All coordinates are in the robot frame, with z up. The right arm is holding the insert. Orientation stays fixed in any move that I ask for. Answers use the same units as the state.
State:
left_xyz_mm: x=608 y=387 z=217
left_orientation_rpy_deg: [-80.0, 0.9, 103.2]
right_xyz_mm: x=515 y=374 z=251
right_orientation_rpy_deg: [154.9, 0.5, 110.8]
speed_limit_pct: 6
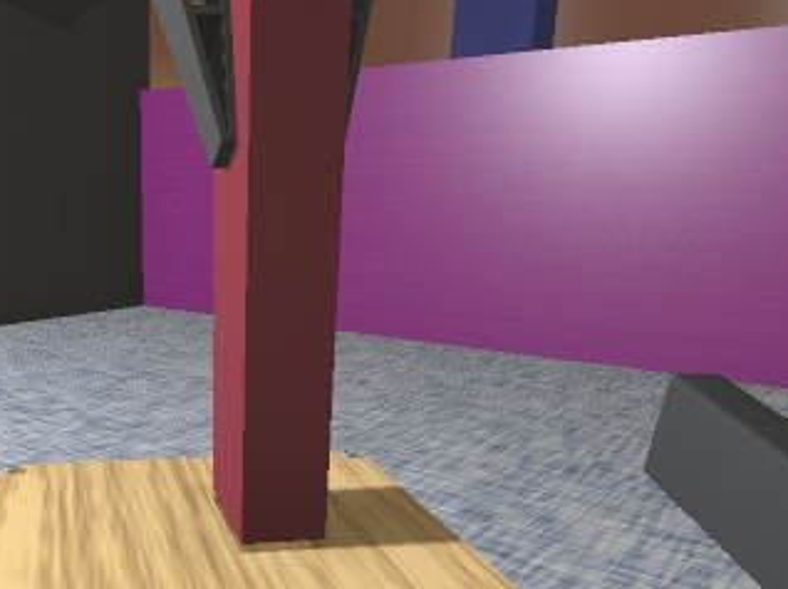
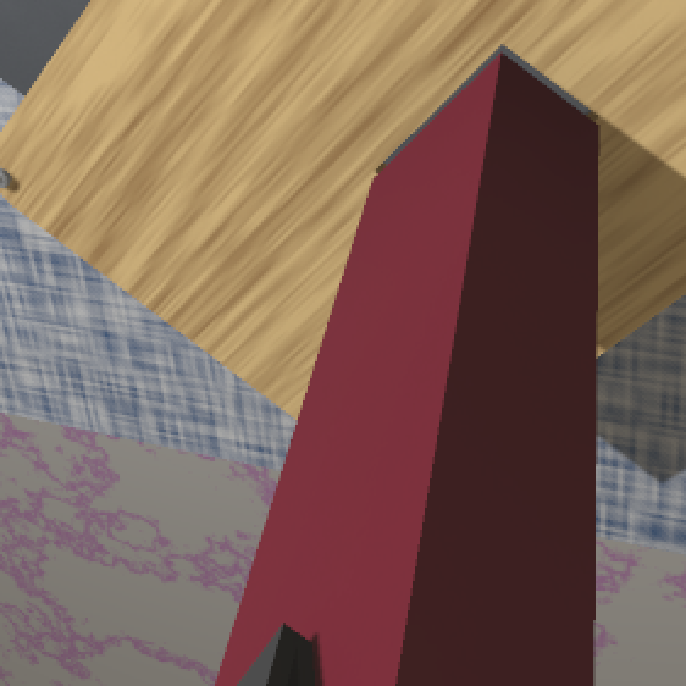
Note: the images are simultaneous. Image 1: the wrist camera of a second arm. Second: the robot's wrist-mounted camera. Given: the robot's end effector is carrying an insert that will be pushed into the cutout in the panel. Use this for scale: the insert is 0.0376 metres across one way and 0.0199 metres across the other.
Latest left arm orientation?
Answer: [-80.0, 0.9, 103.2]

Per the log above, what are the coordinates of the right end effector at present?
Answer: x=515 y=374 z=251
